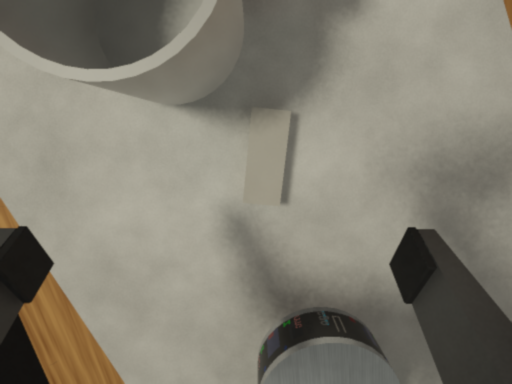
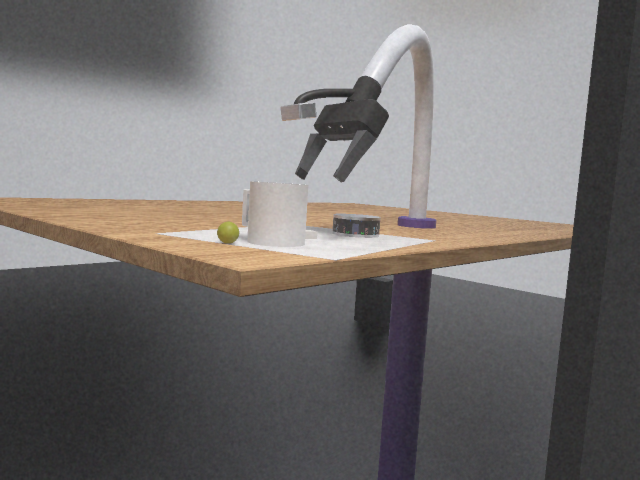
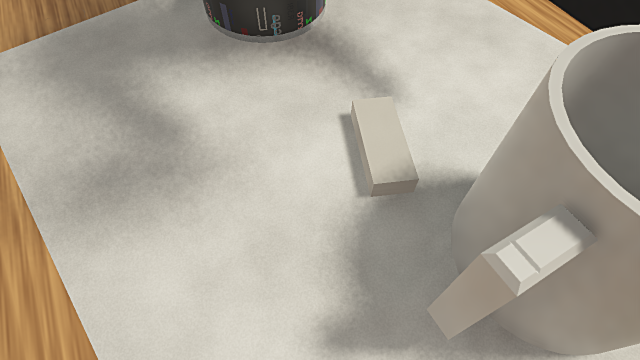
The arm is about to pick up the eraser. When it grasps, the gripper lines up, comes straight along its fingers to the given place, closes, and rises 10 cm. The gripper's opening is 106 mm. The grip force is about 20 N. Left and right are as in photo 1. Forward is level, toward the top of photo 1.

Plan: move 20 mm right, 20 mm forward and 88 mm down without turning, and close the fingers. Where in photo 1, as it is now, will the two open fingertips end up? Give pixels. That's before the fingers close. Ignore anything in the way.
(177, 153) and (364, 154)

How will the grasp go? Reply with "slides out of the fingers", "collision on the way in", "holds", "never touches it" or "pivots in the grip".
holds

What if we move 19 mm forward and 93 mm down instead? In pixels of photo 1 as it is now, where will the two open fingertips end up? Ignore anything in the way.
(146, 154) and (327, 155)

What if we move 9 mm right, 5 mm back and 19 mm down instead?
(106, 238) and (397, 239)

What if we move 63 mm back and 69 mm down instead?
(142, 305) and (330, 305)

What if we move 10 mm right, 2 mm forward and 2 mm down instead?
(78, 235) and (427, 236)

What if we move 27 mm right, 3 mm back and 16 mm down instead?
(151, 234) and (450, 235)
